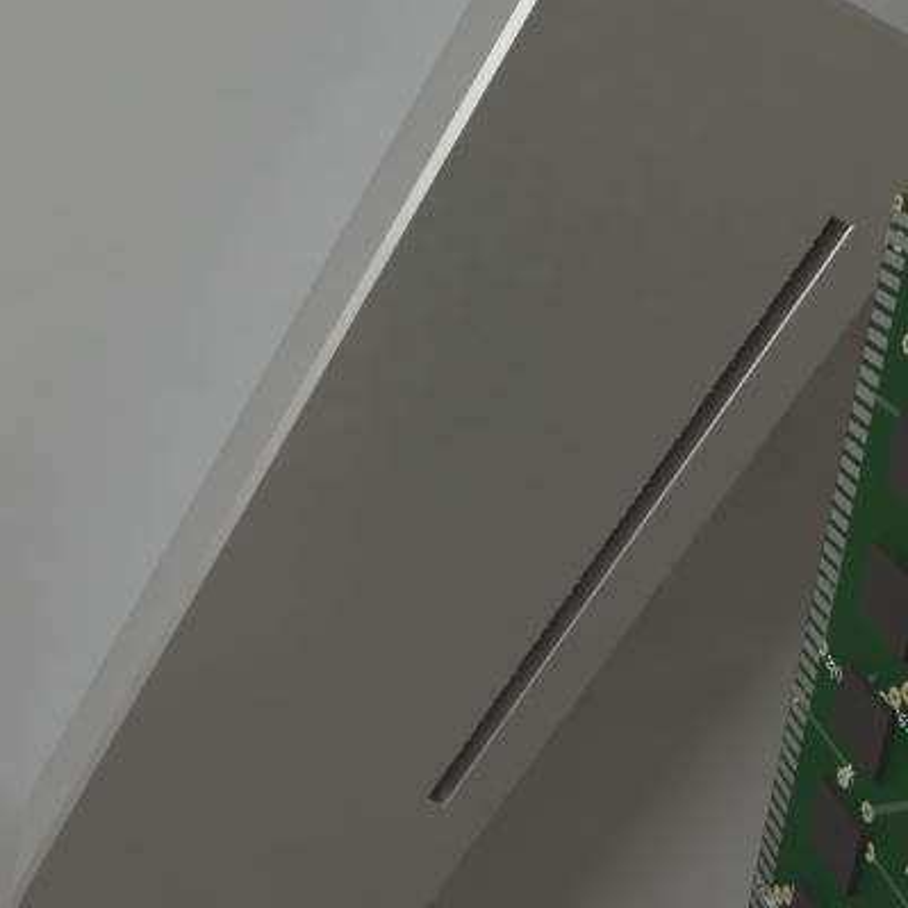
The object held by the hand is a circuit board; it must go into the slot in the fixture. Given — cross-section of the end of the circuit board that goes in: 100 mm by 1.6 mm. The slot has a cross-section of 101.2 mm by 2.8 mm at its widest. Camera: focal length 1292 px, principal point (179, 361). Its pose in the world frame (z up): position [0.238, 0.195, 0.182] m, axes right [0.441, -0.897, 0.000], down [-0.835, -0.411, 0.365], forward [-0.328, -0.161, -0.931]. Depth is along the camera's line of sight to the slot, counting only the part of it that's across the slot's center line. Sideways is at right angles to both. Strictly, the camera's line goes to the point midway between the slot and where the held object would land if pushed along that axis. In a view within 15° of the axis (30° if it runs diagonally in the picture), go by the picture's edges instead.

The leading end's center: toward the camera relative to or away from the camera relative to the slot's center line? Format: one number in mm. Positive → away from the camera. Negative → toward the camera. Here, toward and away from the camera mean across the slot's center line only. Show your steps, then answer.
Leading end at (809, 639), slot at (620, 539)
Gap along the axis ≈ 37.3 mm
Pushed straight in, it lands at (685, 484)
Its miss has a component of 11.6 px toward the camera
Scale that way ≈ 6.29 px/mm
Offset = 11.6 / 6.29 = 1.8 mm
Answer: -1.8
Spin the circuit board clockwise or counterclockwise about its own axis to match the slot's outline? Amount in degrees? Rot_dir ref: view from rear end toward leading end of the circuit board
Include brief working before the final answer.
Across its leading end, its midline runs from (802, 639) to (817, 639)
Matched to the slot, that would run from (803, 636) to (815, 641)
So it's rolled about 26° counterclockwise
Answer: clockwise, 26°
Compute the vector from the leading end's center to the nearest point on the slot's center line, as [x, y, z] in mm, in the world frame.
[-11.1, 3.4, 0.0]
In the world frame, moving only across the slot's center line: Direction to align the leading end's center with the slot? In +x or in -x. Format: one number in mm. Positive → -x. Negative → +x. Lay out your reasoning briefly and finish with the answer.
Move right ≈ -11.4 mm, along [0.90, -0.44, 0.00]
Move away from the camera ≈ 1.8 mm, along [-0.44, -0.90, 0.00]
x: -11.4 × 0.9 + 1.8 × -0.44 = -11.1 mm
Answer: 11.1
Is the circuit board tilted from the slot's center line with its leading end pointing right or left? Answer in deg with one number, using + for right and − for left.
0
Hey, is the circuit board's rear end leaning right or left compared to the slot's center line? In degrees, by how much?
0°
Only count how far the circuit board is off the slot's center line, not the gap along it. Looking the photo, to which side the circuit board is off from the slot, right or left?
Right
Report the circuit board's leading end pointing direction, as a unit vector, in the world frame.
[0.00, 0.00, -1.00]
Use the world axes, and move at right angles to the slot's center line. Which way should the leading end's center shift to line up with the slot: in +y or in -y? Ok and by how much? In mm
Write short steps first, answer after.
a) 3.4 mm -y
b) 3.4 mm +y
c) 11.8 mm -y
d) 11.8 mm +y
Move right ≈ -11.4 mm, along [0.90, -0.44, 0.00]
Move away from the camera ≈ 1.8 mm, along [-0.44, -0.90, 0.00]
y: -11.4 × -0.44 + 1.8 × -0.9 = 3.4 mm
Answer: b
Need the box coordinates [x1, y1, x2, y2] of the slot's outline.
[432, 227, 844, 799]
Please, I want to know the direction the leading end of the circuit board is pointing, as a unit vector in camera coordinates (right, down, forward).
[0.00, -0.37, 0.93]
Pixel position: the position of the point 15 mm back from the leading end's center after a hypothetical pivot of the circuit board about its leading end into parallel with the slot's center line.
(878, 724)
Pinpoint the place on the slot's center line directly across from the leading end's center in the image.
(725, 703)
